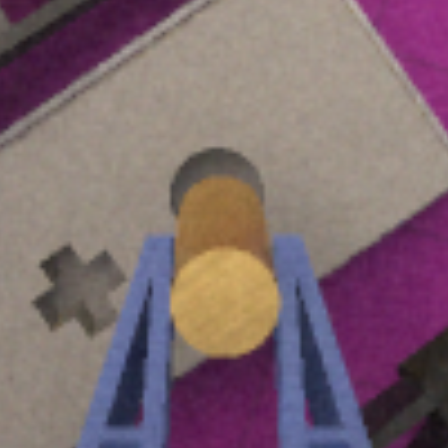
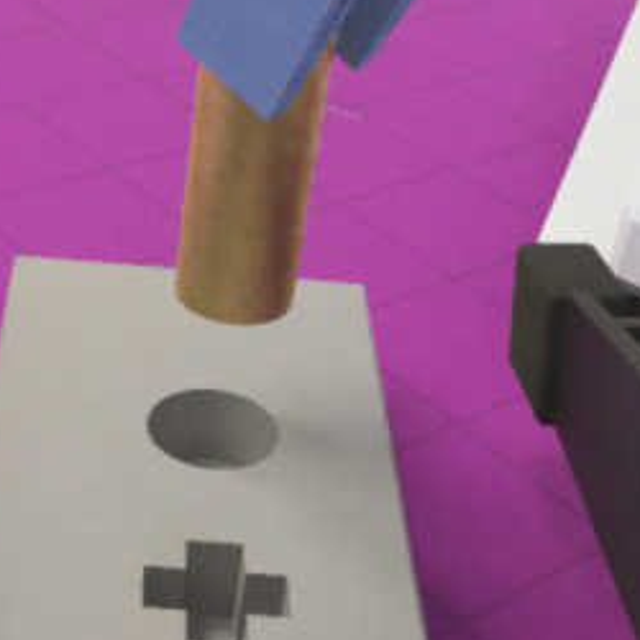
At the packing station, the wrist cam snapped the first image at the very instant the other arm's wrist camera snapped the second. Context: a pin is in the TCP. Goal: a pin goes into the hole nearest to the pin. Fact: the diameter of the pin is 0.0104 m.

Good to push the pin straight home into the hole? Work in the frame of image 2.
Yes. It's lined up and straight, so slide it straight in.
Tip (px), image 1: [221, 219]
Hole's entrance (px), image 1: [217, 195]
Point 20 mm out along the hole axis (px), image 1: [216, 230]
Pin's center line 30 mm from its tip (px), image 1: [224, 284]
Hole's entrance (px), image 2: [213, 428]
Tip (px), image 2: [233, 293]
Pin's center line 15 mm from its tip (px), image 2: [255, 137]
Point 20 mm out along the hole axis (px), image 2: [237, 239]
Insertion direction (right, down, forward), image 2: [-0.10, 0.84, 0.53]
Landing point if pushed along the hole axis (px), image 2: [216, 425]
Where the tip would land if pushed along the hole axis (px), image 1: [221, 195]
